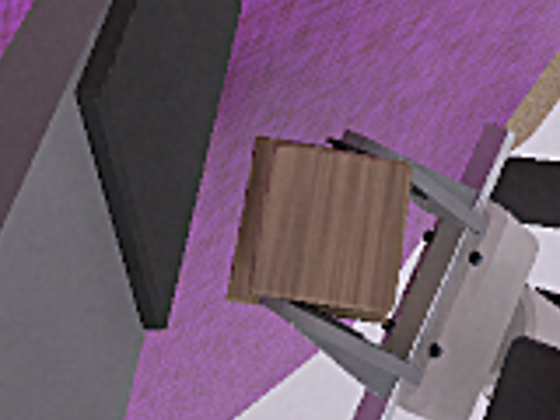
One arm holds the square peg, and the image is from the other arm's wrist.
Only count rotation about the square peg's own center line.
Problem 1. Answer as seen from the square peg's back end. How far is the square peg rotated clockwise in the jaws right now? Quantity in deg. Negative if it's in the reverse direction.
19
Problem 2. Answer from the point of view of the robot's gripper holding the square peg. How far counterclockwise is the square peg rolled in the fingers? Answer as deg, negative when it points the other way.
-19
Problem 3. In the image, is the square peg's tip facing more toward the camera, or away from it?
toward
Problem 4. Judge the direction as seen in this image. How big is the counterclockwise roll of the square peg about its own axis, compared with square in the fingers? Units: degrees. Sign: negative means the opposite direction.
19
